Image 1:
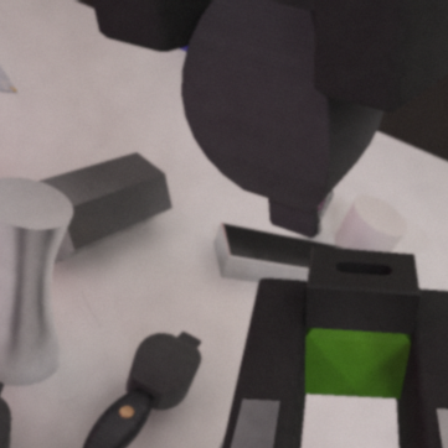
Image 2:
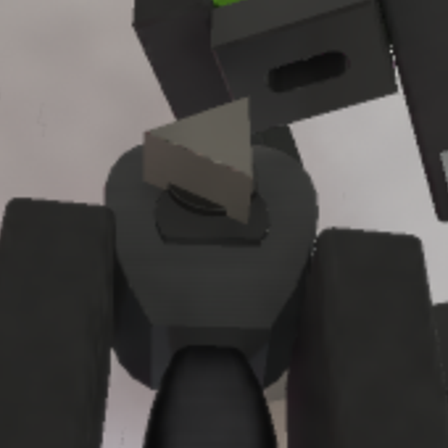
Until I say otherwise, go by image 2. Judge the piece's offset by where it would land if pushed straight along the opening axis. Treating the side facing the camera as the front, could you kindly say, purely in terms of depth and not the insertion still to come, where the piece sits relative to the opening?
Behind it
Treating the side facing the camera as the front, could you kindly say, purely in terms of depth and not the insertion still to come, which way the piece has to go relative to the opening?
Toward the front
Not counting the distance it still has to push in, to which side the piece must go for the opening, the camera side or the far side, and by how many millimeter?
To the camera side, 3 mm.
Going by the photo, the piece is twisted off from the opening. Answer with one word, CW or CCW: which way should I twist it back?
CCW
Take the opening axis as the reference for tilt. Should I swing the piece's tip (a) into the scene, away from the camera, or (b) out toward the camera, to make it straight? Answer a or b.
a
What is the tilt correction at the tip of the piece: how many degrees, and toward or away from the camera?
6° away from the camera
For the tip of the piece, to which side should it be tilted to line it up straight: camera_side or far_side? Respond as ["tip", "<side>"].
["tip", "far_side"]
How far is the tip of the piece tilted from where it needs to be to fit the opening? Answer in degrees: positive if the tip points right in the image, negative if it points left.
-2°
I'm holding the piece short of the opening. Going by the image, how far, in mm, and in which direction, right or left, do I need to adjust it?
10 mm, right
